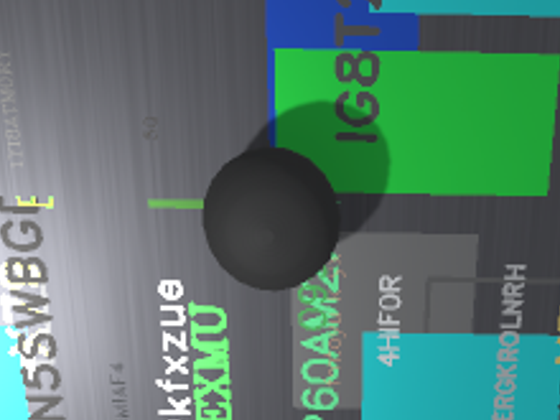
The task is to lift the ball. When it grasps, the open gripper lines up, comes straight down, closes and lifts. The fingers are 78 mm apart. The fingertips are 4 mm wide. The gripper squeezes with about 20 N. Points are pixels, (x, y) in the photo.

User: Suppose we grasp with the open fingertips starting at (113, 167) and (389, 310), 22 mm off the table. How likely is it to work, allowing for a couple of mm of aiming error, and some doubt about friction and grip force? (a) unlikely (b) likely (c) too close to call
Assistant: c
